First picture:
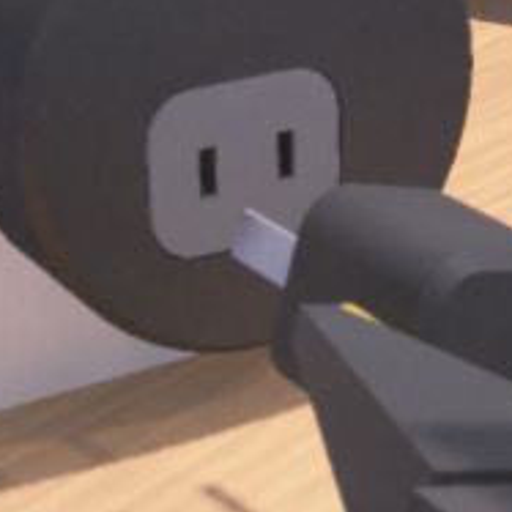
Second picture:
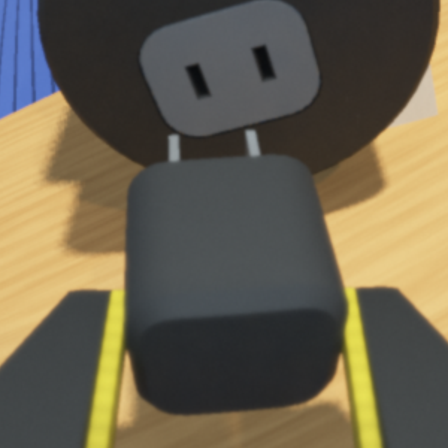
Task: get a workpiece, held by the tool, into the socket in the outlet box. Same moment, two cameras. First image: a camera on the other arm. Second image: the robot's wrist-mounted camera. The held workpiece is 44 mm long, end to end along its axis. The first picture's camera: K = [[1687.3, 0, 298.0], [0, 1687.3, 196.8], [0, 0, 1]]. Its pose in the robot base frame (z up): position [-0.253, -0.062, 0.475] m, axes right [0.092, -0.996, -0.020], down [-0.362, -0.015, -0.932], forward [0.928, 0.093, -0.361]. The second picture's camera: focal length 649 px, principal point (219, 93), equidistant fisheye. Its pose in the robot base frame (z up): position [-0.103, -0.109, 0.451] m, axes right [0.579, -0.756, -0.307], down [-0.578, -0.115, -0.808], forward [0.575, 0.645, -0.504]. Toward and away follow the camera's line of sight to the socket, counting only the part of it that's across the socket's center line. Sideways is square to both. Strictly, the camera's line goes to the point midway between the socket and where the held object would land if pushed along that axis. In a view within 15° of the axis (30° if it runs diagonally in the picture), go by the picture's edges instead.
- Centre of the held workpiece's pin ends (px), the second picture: (212, 146)
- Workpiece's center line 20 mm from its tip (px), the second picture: (222, 231)
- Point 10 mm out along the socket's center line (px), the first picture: (283, 184)
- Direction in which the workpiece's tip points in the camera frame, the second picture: [-0.08, -0.55, 0.83]
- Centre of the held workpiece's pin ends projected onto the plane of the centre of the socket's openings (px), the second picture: (213, 96)
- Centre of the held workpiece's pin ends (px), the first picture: (276, 232)
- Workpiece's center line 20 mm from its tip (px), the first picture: (370, 287)
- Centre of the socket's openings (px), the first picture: (247, 164)
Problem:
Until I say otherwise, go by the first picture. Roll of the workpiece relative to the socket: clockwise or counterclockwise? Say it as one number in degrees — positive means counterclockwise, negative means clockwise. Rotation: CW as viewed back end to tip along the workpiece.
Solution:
-17
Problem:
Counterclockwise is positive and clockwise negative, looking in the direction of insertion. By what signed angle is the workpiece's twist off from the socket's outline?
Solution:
-17°
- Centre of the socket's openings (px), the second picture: (230, 72)
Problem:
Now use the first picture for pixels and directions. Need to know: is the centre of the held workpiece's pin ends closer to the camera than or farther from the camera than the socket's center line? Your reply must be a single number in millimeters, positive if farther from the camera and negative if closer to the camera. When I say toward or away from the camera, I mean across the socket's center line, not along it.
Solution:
-1
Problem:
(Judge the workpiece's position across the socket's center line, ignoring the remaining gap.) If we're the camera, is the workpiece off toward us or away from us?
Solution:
toward us
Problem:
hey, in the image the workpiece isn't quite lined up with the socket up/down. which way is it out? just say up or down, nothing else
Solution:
down
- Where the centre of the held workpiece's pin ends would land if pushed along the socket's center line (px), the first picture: (219, 197)
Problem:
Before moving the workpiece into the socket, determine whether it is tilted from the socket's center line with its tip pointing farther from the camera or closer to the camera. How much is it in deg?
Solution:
5° closer
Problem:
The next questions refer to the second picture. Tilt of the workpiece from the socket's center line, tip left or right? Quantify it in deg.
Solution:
5° left
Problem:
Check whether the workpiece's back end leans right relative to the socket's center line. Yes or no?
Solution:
Yes
